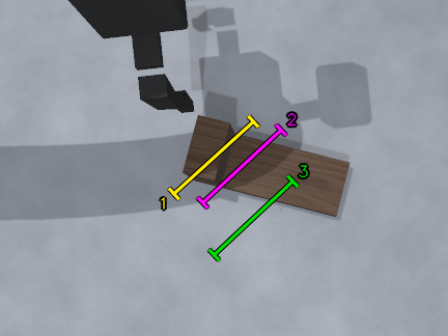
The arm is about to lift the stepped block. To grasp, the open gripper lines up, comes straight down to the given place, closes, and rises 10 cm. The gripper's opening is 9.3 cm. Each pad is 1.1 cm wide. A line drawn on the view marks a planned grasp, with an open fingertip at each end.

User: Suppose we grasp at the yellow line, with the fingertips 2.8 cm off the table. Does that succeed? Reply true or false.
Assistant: true
